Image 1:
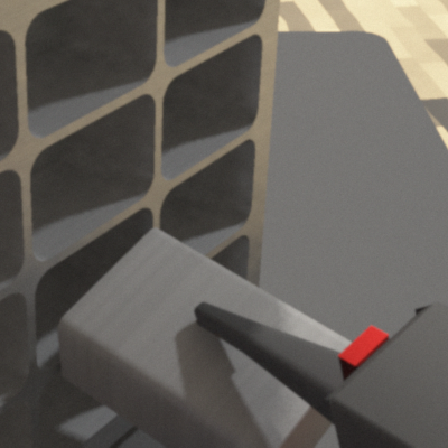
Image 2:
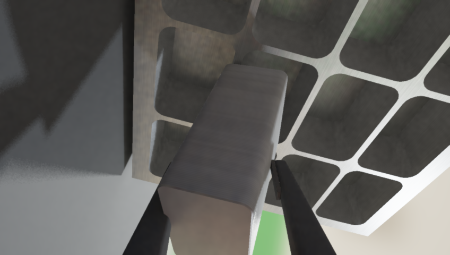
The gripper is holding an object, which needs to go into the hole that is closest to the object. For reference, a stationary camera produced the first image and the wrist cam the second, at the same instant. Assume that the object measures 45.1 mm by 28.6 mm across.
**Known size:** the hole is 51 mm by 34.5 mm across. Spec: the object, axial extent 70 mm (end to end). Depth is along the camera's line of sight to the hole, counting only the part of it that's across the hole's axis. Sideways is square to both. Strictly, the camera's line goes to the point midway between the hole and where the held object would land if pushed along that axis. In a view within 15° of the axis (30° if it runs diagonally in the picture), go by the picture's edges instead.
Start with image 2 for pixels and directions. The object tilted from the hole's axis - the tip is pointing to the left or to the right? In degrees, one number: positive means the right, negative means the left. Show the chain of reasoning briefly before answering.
Tip at (253, 107)
50 mm back along its center line: (224, 188)
If it were straight, that would be at (244, 191)
The difference has a component of 20.4 px to the left
At about 2.73 px/mm, that's 20.4 / 2.73 = 7.5 mm
Its tail end leans asin(7.5 / 50) = 9° that way, so its tip points to the right
Answer: 9
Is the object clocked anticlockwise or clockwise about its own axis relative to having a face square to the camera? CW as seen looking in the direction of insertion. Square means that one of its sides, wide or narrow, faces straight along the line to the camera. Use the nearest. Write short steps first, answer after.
Across its tip, its midline runs from (225, 102) to (281, 112)
Square to the camera, that would run from (226, 97) to (280, 117)
So it's rolled about 13° anticlockwise
Answer: Anticlockwise
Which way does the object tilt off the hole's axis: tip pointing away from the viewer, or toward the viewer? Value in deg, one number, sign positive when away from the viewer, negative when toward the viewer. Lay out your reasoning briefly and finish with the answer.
Tip at (253, 107)
50 mm back along its center line: (224, 188)
If it were straight, that would be at (244, 191)
The difference has a component of 0.2 px toward the viewer
At about 1.65 px/mm, that's 0.2 / 1.65 = 0.1 mm
Its tail end leans asin(0.1 / 50) = 0° that way
Answer: 0
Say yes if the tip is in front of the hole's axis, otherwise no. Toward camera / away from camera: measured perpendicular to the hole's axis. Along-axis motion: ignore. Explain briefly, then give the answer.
Image 2: tip at (253, 107), hole at (266, 103)
Image 1: tip at (109, 301), hole at (97, 287)
Let g be the gap along the axis, d the offset away from image 2's camera, and s the offset to the right in image 2
s ≈ -6.2 mm
In image 2 it looks 2.4 mm out along the axis: 0.6 g + 0.8 d + 0.03 s = 2.4
In image 1 it looks 2.0 mm across the axis (down is positive): -0.85 d - 0.53 s = 2.0
Solving: g = 2.3 mm, d = 1.5 mm
Answer: No
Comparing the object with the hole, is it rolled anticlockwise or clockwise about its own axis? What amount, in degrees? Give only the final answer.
14° anticlockwise
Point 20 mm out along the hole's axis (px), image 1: (151, 314)
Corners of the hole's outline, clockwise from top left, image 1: (33, 278), (153, 200), (151, 294), (37, 379)
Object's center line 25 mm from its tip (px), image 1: (178, 344)
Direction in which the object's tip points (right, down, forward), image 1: [-0.80, -0.42, 0.43]
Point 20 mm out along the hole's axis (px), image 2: (264, 130)
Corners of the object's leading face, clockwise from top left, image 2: (225, 62), (287, 71), (277, 145), (226, 135)
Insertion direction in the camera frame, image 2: [0.14, -0.67, 0.73]
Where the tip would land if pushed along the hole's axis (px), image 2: (253, 104)
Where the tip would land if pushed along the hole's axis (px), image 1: (103, 298)
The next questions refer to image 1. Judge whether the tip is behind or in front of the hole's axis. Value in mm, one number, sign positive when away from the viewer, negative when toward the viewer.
6.0
